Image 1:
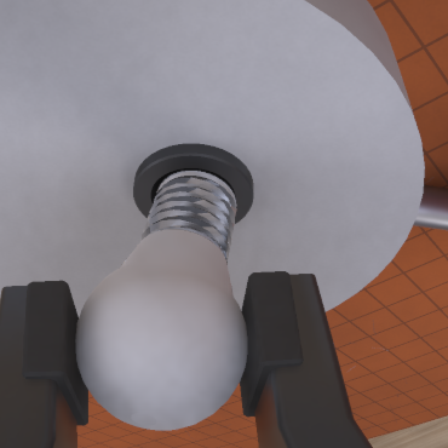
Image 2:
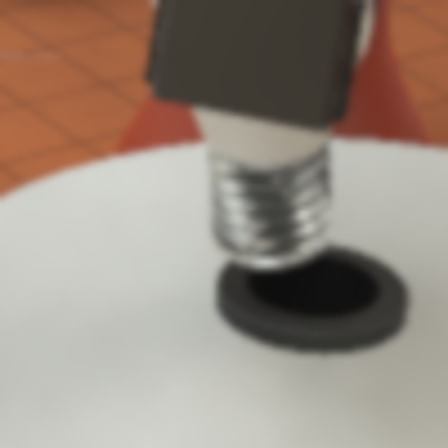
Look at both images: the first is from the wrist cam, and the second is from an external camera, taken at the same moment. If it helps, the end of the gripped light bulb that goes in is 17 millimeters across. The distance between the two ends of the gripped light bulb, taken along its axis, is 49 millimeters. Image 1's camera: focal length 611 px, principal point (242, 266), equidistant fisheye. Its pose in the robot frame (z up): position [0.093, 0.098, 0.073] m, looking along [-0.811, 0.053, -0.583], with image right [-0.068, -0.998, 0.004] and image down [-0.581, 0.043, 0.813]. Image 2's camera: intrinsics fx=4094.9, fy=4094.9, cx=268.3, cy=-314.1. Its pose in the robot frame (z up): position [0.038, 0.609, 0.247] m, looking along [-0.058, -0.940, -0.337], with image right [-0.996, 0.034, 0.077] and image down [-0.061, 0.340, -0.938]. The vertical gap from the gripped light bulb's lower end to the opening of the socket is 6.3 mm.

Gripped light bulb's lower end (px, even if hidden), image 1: (196, 200)
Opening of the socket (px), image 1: (193, 198)
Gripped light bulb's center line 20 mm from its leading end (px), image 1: (178, 274)
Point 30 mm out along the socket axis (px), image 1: (186, 317)
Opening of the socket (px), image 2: (313, 285)
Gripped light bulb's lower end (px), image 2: (271, 235)
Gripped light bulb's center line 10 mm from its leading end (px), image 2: (268, 173)
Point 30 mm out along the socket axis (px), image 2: (331, 85)
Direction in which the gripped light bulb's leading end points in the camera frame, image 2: [0.03, 0.89, 0.45]
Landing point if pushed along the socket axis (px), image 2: (267, 276)
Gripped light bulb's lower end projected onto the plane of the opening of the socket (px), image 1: (198, 178)

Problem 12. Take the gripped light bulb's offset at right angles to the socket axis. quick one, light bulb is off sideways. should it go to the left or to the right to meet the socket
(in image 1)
to the left

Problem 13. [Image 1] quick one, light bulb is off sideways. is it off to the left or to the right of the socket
to the right

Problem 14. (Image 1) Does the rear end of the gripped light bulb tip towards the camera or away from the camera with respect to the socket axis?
Towards

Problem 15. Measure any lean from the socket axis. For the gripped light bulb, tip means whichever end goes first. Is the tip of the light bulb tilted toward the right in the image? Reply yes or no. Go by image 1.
yes

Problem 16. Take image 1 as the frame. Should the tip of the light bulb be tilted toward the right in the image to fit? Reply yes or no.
no

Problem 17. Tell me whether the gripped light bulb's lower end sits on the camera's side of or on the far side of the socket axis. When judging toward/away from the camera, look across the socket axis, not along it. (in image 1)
Camera's side

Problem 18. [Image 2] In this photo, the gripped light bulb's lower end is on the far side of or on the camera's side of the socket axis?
Far side

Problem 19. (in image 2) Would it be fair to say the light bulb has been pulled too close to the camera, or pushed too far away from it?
pushed
